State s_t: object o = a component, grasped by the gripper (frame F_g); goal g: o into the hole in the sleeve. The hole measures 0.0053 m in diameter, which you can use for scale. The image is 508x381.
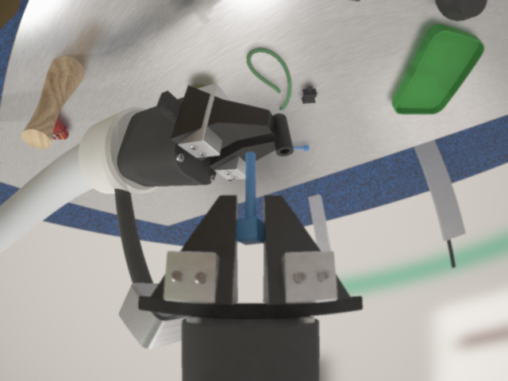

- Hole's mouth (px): (285, 151)
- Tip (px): (250, 154)
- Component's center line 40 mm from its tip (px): (250, 236)
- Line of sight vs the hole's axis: 59.9°
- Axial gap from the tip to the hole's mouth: 4 mm
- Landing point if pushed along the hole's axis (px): (249, 146)
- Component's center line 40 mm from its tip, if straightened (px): (259, 236)
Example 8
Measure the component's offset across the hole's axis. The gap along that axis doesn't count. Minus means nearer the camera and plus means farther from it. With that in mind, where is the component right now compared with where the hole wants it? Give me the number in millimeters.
-10 mm
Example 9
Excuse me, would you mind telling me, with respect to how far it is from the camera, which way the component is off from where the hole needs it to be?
Too near the camera
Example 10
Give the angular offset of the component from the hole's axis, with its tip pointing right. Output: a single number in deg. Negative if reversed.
+5.0
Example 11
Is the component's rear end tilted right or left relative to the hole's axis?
Left
